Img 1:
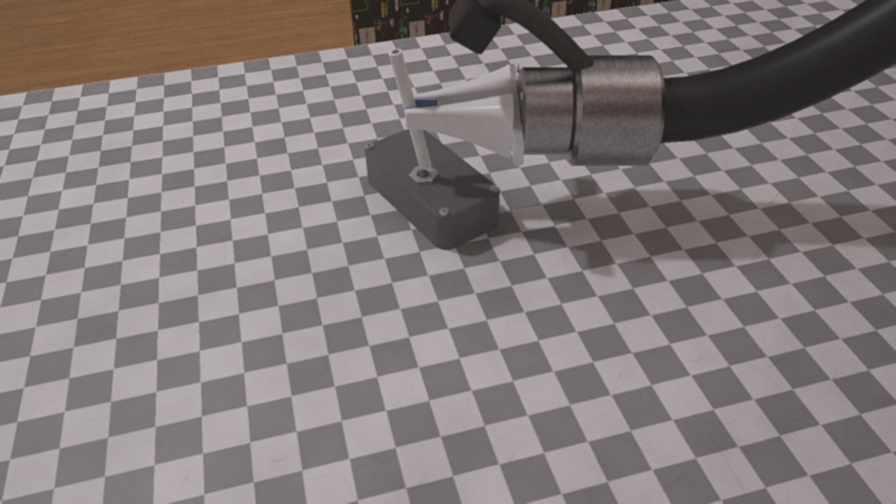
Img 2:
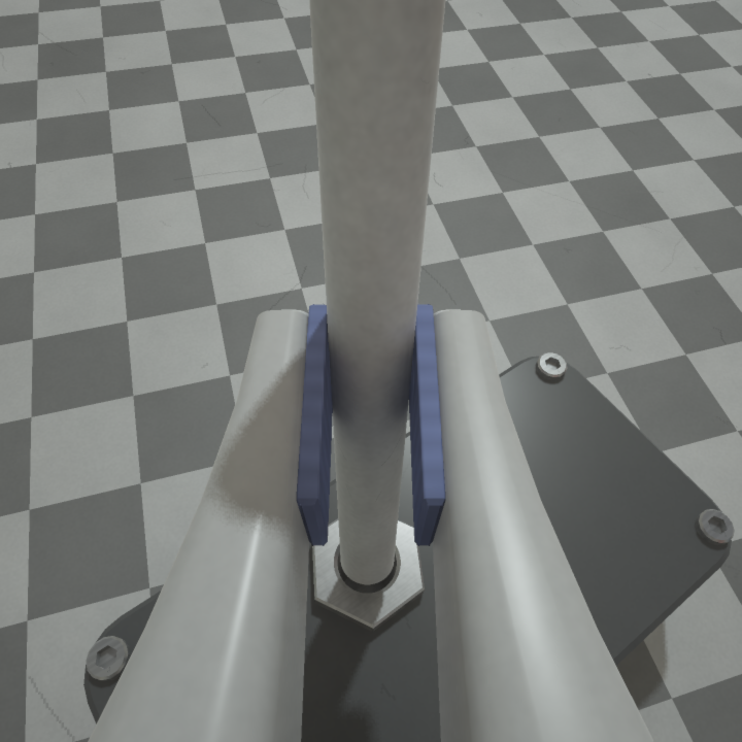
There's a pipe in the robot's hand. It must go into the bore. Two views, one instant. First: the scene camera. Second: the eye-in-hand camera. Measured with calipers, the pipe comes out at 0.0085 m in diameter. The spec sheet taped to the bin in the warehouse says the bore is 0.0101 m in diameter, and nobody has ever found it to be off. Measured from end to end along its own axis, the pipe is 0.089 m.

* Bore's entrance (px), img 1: x=423, y=173
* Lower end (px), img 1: x=425, y=165
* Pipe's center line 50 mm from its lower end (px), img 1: x=409, y=104
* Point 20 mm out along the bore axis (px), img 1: x=422, y=149
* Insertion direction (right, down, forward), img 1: [0.02, 0.75, 0.66]
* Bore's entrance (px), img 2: x=367, y=561
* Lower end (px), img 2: x=367, y=558
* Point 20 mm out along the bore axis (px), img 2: x=371, y=523
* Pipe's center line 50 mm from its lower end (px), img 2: x=371, y=329
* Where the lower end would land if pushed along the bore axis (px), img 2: x=366, y=569
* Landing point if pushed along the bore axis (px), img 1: x=425, y=173
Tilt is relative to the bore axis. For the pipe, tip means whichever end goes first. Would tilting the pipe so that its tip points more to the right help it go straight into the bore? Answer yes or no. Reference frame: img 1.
no
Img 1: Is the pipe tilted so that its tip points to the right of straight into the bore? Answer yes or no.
yes
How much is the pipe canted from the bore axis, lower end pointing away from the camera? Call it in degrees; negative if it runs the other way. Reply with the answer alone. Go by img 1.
0.9
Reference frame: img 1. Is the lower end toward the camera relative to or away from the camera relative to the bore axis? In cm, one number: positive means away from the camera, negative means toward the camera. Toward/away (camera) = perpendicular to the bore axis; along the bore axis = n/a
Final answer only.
0.0
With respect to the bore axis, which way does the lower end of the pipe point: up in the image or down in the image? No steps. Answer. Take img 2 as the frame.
Down
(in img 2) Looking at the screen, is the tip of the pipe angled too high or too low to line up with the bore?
Too low
